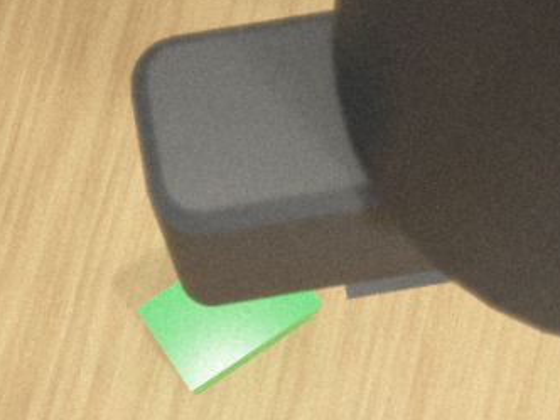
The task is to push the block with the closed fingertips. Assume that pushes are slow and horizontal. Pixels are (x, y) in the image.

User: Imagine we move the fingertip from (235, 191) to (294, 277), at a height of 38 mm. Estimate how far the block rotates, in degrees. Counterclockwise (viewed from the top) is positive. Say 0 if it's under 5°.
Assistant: -33
